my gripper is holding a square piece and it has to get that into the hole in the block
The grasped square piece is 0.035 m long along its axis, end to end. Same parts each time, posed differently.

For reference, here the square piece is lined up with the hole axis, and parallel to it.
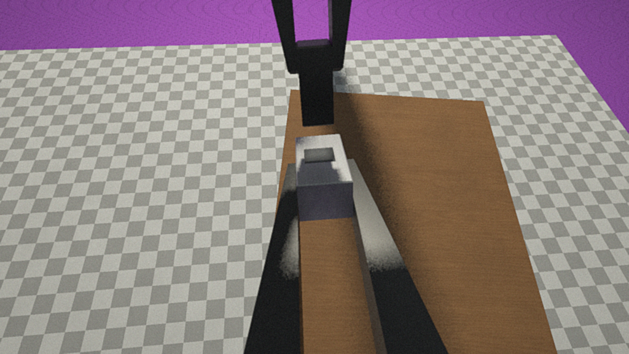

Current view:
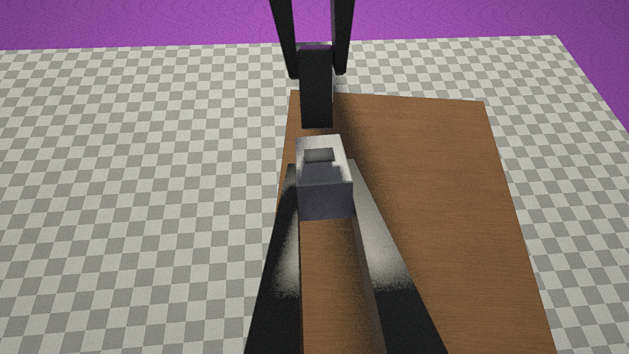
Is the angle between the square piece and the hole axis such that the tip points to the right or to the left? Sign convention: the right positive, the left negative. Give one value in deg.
-1

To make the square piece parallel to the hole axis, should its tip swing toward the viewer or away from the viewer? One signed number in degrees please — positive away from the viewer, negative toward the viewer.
4

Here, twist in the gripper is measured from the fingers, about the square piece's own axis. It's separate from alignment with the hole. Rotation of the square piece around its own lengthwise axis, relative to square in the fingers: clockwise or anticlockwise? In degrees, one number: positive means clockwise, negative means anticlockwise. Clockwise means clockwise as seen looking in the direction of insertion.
6

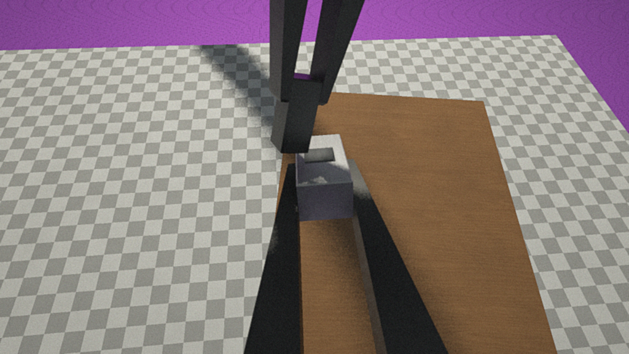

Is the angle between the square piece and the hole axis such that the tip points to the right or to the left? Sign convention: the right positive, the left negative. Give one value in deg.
-15

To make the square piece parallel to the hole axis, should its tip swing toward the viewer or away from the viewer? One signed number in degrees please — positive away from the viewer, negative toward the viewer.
6

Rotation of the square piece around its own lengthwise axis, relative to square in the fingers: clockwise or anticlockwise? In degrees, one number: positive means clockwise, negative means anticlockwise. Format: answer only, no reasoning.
0

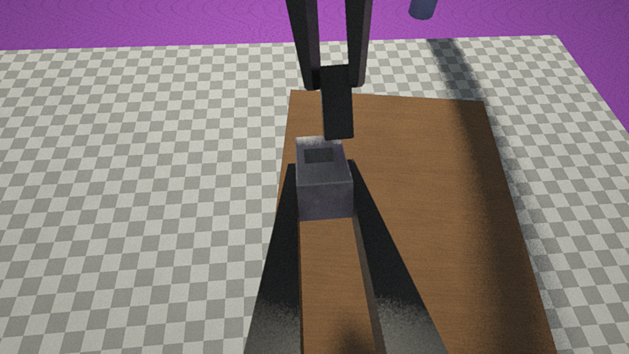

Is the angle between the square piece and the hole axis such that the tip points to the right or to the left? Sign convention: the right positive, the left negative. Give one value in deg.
2

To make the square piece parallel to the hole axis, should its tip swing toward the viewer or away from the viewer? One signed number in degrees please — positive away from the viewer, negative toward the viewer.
17

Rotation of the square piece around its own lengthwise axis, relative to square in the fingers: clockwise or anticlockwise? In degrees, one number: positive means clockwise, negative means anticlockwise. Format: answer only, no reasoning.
-21

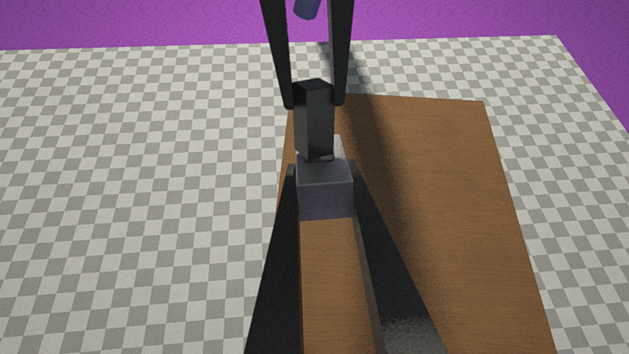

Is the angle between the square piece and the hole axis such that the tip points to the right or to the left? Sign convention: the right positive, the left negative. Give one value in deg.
-3

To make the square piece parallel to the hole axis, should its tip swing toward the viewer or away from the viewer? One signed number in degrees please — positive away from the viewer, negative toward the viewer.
0

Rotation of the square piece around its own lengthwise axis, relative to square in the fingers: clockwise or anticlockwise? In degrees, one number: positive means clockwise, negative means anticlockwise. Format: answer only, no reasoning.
-26

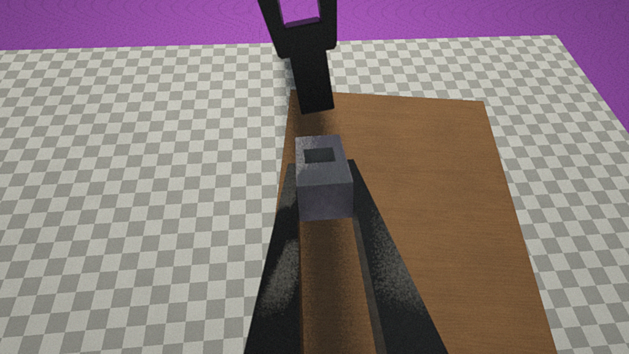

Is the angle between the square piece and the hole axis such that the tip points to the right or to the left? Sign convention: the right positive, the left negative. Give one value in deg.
7

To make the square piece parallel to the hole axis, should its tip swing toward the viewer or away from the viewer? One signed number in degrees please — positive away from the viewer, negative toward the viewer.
-1

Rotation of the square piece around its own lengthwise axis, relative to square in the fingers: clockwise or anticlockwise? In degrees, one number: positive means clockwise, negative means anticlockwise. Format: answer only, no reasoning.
0

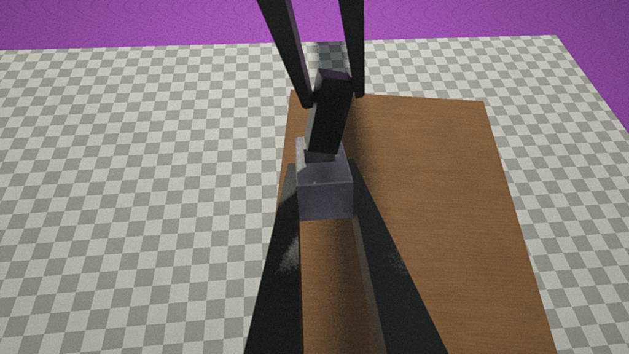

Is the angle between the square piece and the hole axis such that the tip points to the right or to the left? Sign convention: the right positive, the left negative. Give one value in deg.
-14

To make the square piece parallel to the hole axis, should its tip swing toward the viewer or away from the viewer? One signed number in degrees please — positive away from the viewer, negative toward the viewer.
1

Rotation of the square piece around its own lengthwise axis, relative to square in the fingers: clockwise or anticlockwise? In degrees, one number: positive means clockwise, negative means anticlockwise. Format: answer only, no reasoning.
-10

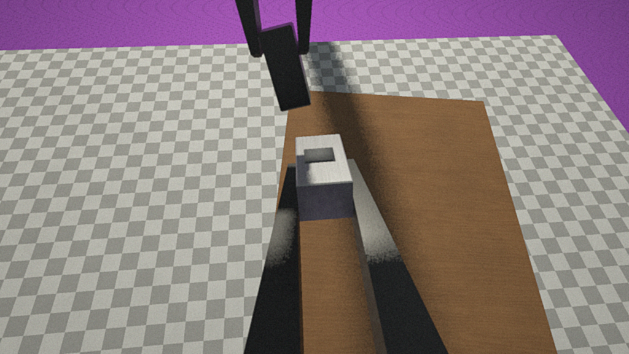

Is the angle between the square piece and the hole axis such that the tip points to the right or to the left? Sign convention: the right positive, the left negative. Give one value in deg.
10

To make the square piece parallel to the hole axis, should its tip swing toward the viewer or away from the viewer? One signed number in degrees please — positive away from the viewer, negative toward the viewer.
3

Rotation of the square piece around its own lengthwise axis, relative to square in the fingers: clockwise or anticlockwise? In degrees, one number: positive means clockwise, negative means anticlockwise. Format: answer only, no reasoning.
0
